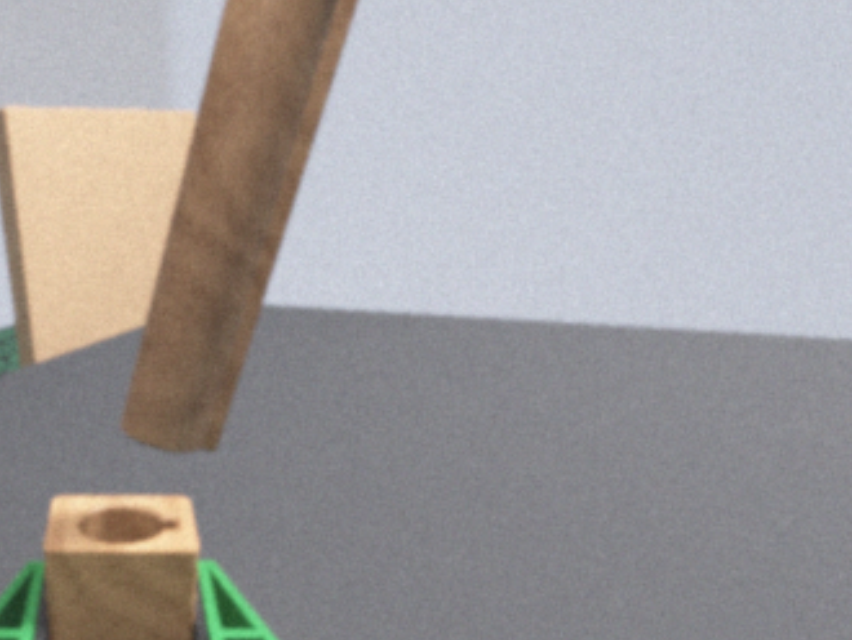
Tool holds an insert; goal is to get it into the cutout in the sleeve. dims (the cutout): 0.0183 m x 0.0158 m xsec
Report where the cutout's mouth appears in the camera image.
[121, 522]
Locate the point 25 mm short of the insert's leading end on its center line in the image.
[199, 295]
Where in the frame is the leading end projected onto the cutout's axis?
[121, 443]
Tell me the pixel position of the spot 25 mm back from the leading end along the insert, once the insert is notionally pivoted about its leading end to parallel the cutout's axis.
[164, 291]
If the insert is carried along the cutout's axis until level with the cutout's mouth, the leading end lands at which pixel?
[158, 515]
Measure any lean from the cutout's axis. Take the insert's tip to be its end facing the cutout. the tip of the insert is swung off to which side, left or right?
left
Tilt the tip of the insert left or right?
Right
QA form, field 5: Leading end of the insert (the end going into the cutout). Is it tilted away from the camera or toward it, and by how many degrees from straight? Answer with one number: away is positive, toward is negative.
-3°
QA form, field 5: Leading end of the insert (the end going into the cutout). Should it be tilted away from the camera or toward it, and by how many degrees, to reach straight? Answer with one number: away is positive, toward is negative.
3°
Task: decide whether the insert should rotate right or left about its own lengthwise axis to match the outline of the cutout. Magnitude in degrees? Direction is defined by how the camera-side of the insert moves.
1° right
